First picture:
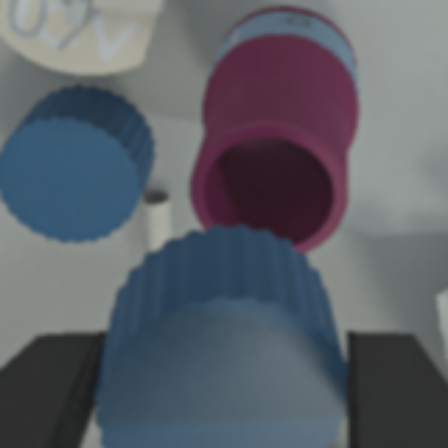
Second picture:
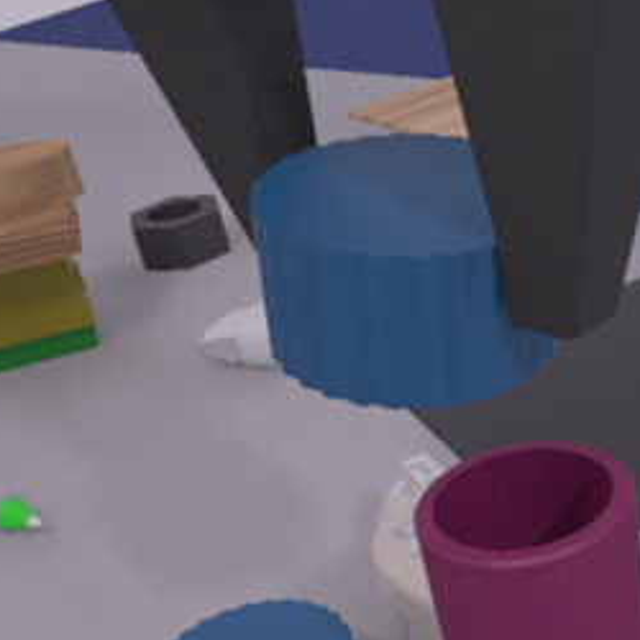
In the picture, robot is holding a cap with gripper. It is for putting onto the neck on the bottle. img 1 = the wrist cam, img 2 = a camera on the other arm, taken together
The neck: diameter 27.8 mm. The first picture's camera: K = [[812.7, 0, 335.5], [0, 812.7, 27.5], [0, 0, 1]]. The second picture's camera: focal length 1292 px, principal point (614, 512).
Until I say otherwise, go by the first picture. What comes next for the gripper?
Swing the cap's back end 8° left and 5° away from the camera, pivoting on its leading end. Shift the cap 3.9 mm right and 7.3 mm toward the camera. Then push it straight on.
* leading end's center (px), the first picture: (222, 322)
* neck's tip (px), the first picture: (268, 195)
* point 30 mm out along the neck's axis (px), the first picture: (251, 312)
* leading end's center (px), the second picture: (416, 333)
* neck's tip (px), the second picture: (522, 496)
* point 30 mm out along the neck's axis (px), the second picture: (479, 272)
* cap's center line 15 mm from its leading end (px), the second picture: (409, 208)
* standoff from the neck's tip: 24.3 mm
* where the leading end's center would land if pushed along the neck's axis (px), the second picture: (457, 510)
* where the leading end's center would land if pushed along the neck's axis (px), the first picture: (240, 227)
